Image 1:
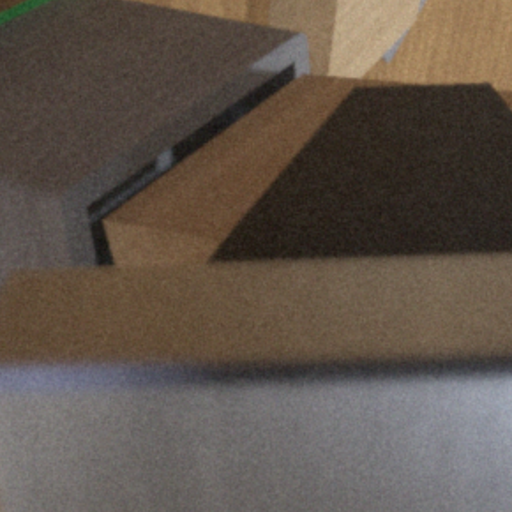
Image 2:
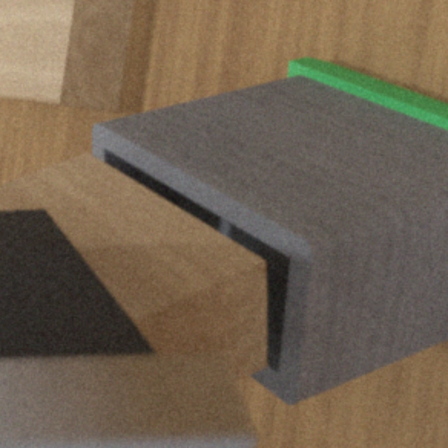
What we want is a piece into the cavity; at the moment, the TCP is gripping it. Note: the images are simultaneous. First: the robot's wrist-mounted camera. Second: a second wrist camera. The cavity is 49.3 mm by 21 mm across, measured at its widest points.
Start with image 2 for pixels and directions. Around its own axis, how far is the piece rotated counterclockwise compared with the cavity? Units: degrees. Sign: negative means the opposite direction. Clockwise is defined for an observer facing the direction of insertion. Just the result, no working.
0
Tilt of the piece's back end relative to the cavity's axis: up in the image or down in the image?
down
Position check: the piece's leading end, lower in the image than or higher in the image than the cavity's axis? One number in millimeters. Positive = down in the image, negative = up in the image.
-1.0
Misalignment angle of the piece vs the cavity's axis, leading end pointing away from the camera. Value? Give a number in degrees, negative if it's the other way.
-4
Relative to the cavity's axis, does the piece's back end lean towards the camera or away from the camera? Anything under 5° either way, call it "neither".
neither
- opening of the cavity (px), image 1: [210, 186]
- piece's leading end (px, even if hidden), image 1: [222, 195]
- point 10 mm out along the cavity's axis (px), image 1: [263, 200]
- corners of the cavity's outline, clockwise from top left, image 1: [86, 206], [294, 61], [304, 170], [109, 334]
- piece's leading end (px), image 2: [174, 247]
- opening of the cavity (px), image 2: [183, 251]
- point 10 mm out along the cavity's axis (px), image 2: [135, 266]
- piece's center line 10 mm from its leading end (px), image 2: [125, 269]
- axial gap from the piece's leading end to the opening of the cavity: 2.1 mm
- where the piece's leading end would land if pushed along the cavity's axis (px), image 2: [183, 244]
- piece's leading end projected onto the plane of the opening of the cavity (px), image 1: [211, 192]
